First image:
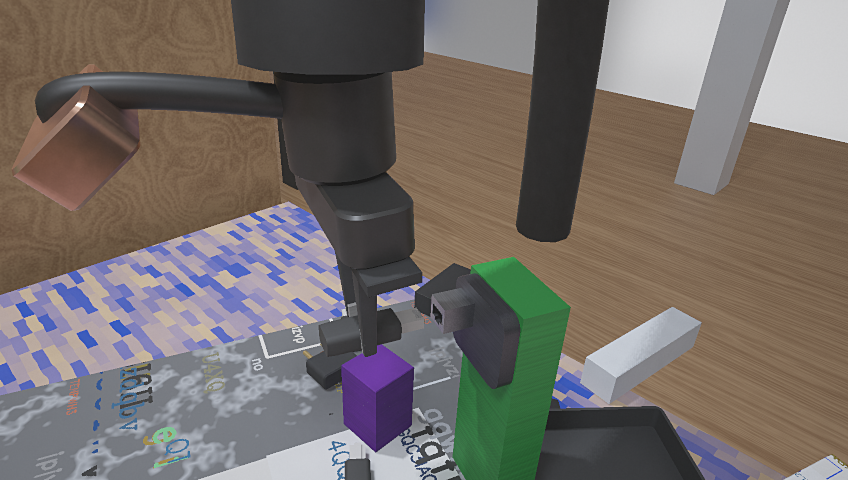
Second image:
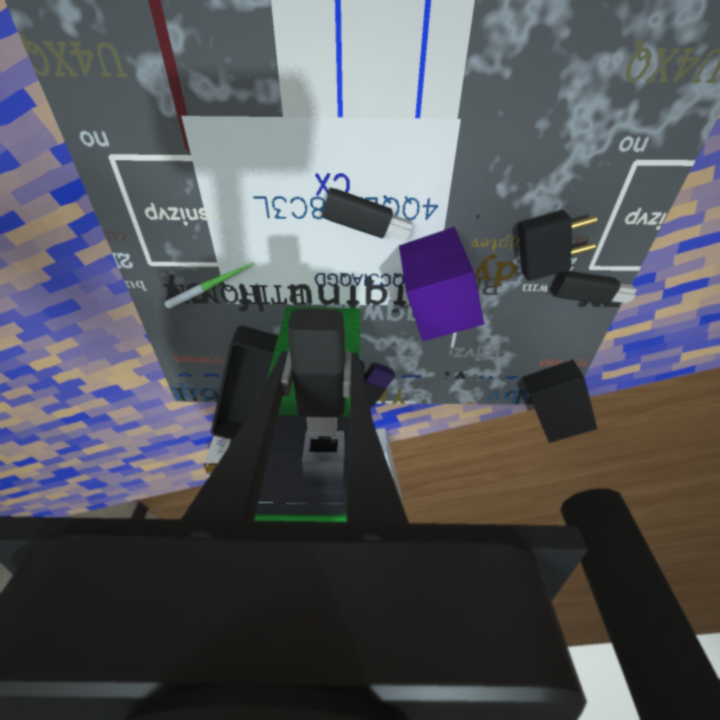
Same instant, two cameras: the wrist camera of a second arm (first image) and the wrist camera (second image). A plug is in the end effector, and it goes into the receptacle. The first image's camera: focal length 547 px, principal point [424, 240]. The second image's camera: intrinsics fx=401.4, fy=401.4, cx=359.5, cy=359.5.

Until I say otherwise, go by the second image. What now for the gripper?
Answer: It's lined up and straight, so slide it straight in.
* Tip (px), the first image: [420, 317]
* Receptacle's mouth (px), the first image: [437, 314]
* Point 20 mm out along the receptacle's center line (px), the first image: [405, 321]
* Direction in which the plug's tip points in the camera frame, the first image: [0.91, -0.16, 0.38]
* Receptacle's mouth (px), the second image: [323, 445]
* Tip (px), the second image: [322, 430]
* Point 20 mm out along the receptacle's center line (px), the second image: [322, 415]
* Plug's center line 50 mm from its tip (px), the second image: [317, 335]
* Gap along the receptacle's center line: 10.9 mm
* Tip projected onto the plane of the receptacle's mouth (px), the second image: [323, 446]
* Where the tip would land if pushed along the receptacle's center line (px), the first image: [437, 313]
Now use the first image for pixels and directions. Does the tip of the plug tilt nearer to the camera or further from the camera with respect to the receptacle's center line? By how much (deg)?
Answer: 0.0°
